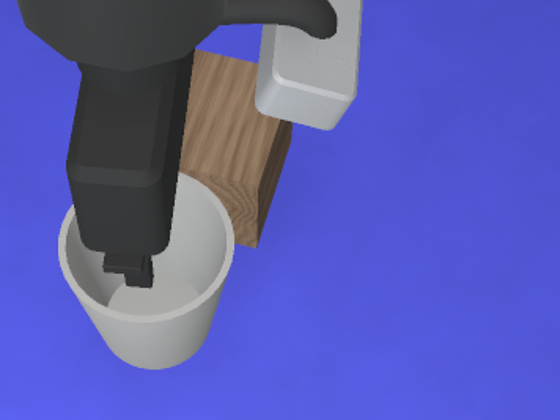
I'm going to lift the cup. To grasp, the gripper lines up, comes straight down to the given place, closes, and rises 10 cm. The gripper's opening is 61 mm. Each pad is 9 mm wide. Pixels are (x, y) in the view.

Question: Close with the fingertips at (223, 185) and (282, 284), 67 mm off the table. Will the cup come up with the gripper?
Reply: No.
